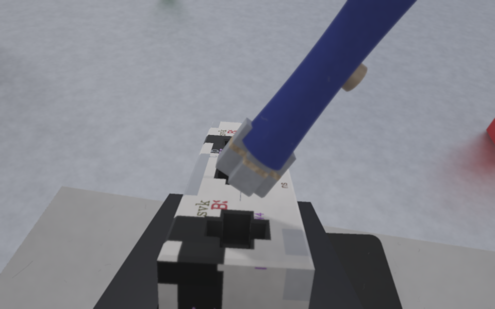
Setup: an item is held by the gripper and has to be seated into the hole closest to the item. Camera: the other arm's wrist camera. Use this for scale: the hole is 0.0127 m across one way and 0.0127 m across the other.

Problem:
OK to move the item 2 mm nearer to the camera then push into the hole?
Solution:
Not yet. Swing the item's tail end 33° to the left, pivoting on its tip. Then make that move, and guide it straight in.

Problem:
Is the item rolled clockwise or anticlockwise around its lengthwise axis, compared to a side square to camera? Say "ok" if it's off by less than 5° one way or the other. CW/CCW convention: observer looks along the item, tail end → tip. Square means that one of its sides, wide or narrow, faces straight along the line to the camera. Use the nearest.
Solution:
Anticlockwise

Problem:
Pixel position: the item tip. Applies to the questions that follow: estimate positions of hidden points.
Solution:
(239, 178)

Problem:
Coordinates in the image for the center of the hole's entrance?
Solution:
(236, 227)

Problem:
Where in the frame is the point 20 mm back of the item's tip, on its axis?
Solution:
(302, 97)

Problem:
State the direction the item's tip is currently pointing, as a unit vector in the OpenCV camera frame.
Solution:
[-0.59, 0.76, 0.28]

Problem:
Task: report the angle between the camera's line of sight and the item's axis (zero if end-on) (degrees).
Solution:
70

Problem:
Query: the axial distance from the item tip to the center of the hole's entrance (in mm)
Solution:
10

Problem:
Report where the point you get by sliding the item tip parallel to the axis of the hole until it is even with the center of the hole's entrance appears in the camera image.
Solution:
(236, 222)
